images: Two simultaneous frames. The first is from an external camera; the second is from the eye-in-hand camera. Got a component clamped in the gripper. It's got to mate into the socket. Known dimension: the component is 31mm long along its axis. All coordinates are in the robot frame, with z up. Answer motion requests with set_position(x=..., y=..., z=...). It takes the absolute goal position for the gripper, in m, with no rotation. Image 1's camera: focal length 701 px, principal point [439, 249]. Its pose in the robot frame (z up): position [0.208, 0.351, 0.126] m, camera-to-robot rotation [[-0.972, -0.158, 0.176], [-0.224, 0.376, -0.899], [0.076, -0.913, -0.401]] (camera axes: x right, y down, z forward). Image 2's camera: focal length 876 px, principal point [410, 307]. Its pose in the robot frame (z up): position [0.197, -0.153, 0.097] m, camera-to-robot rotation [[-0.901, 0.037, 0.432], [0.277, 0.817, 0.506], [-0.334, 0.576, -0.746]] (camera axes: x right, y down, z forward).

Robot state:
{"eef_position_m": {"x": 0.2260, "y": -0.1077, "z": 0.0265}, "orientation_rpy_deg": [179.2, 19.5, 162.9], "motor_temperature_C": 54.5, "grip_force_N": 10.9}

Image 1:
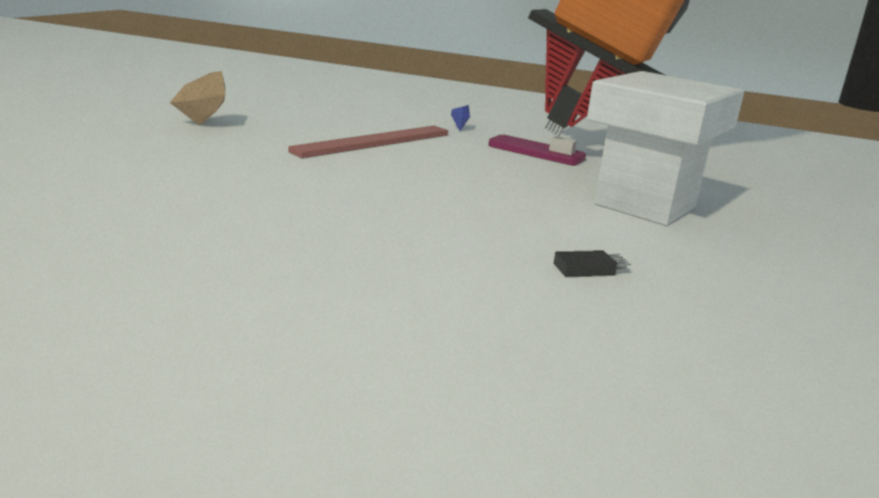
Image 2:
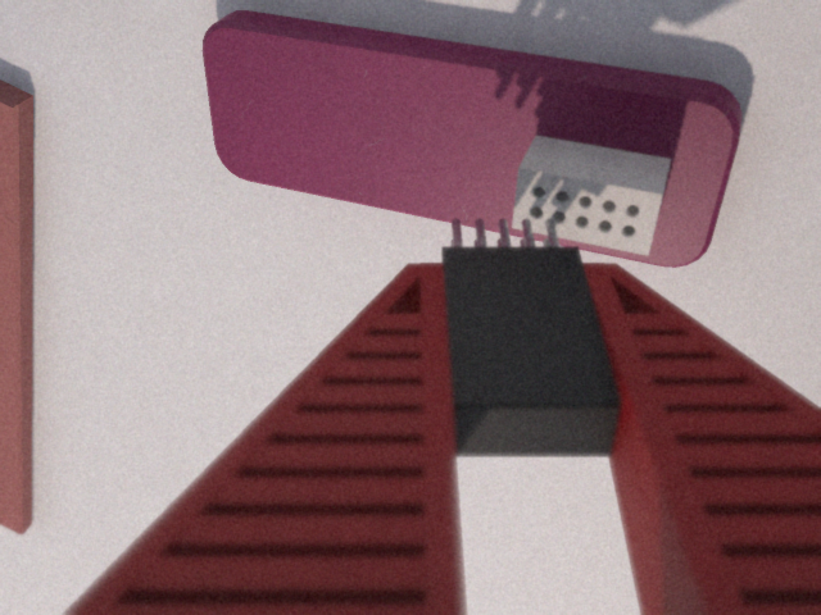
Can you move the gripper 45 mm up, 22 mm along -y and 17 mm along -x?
set_position(x=0.2090, y=-0.1297, z=0.0715)

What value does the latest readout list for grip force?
10.9 N
